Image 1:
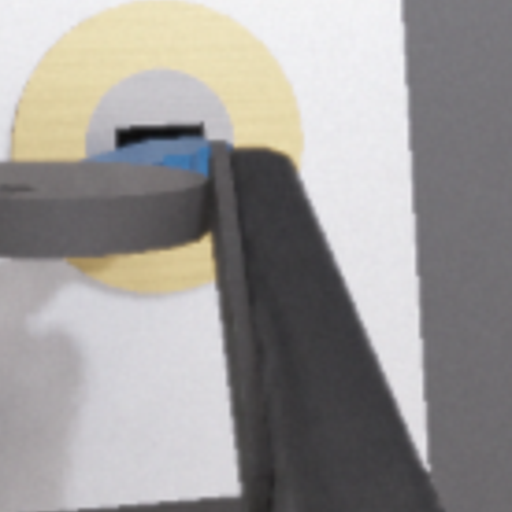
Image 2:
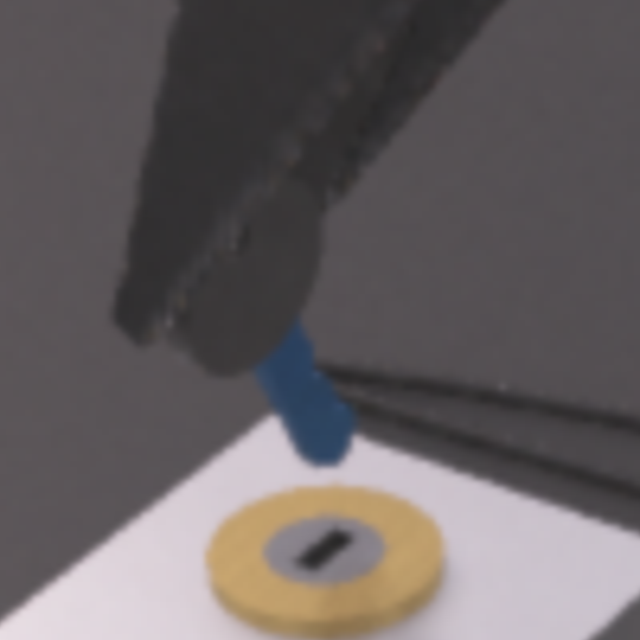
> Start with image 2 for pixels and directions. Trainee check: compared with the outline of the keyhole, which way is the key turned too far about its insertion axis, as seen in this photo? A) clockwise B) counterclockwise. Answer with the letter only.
A
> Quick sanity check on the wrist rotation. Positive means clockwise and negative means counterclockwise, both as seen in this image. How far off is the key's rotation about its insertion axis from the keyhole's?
4°
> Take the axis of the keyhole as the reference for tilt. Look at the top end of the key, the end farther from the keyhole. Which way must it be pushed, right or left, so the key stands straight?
Right
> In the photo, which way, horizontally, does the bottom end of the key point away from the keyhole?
Right
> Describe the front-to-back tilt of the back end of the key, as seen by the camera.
Leaning toward the camera
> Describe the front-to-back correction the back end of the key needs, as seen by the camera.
Leaning away from the camera
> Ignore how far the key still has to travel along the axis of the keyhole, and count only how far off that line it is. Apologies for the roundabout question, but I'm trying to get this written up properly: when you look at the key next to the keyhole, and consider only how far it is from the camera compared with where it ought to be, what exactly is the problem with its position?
It's too far from the camera
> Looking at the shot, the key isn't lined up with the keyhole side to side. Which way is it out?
Right
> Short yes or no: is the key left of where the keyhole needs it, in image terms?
No
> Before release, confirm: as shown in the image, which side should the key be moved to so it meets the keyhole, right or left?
Left
